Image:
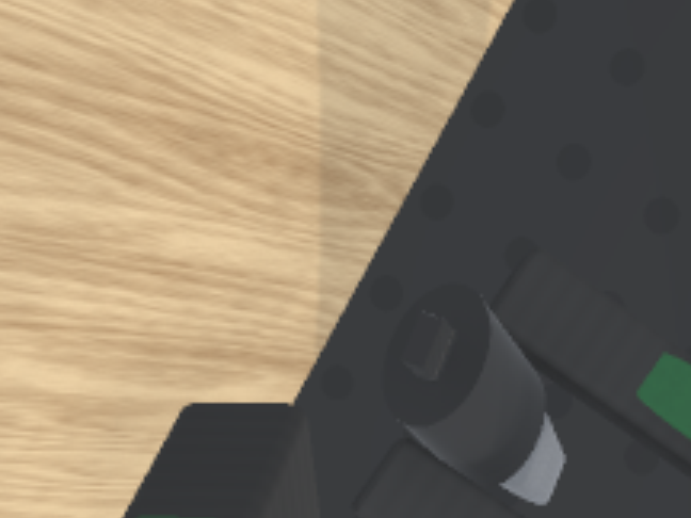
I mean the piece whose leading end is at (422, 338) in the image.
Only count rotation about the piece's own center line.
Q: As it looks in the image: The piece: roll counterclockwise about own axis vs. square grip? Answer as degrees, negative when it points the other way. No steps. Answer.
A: 13
